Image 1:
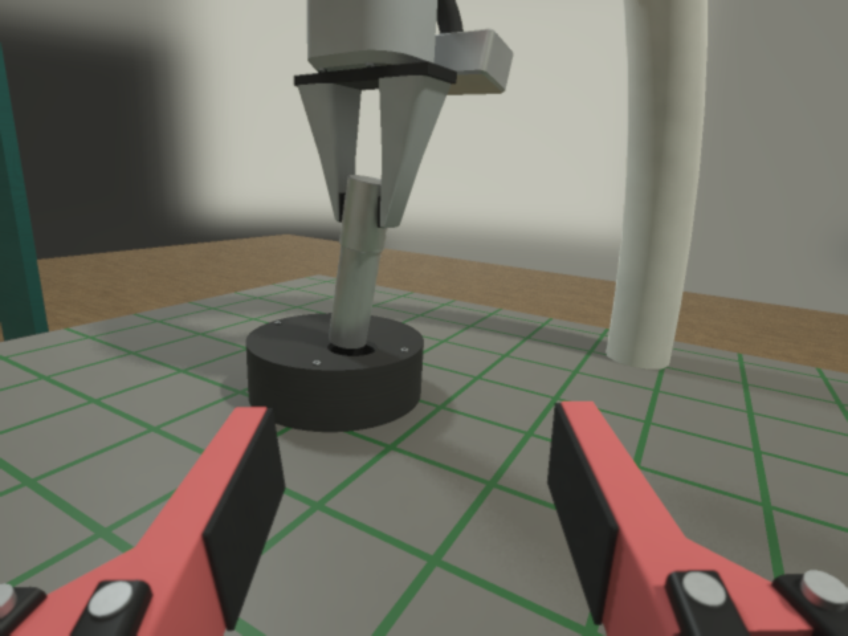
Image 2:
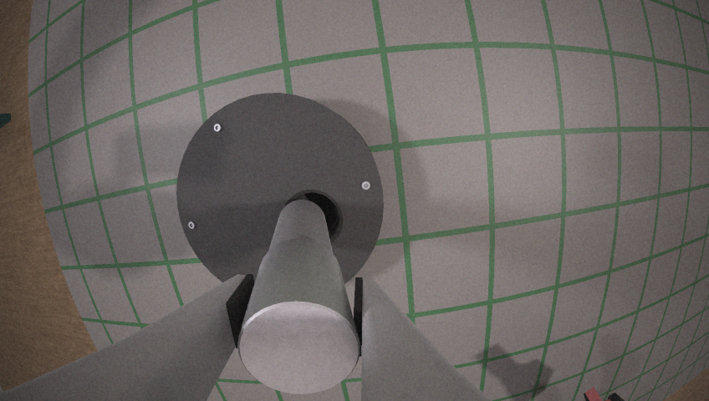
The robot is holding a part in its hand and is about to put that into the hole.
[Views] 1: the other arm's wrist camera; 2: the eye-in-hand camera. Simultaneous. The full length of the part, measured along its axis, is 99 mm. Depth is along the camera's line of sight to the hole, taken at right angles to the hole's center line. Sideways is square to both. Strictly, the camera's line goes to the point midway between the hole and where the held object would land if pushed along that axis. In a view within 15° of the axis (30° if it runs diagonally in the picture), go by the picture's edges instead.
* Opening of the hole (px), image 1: [352, 347]
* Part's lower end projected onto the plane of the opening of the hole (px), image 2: [303, 220]
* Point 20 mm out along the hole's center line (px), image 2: [305, 232]

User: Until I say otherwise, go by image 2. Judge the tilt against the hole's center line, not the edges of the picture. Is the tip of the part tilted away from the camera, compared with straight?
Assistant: Yes
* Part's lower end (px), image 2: [302, 222]
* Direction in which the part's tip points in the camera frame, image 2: [-0.15, -0.23, 0.96]
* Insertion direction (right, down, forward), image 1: [-0.06, 0.96, 0.28]
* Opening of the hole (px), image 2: [312, 220]
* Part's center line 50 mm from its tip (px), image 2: [300, 263]

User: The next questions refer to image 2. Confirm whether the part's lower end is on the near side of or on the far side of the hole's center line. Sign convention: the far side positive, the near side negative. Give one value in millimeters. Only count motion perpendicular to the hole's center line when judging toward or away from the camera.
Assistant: 2.7
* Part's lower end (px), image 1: [347, 339]
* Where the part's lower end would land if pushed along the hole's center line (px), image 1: [347, 345]

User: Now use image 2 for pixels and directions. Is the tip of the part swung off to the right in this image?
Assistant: No.

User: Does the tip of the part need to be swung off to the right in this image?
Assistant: Yes.
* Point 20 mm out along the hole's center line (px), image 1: [353, 316]
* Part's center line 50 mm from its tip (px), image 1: [358, 264]
